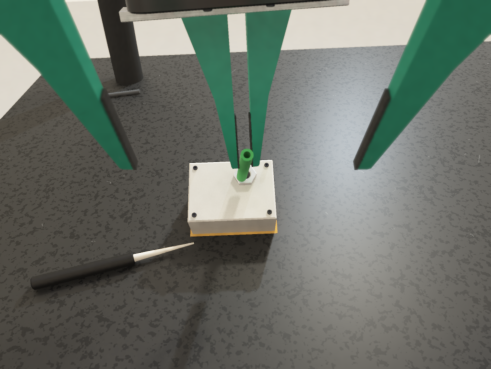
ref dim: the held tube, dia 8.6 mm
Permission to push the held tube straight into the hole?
Not yet. Swing the held tube's rear end 4 degrees left and 16 degrees away from the camera, pivoting on its tip. Move the held tube 0.29 cm right and 0.46 cm away from the camera. Then guide it straight in.
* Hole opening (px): (244, 174)
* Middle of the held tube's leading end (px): (241, 176)
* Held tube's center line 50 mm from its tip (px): (244, 163)
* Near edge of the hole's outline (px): (245, 178)
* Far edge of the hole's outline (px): (244, 169)
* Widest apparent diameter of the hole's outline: 11 px
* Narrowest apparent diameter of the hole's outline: 9 px
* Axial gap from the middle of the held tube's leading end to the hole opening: 0.43 cm
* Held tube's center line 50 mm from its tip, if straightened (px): (239, 146)
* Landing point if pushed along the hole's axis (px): (241, 179)
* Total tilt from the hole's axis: 16 degrees
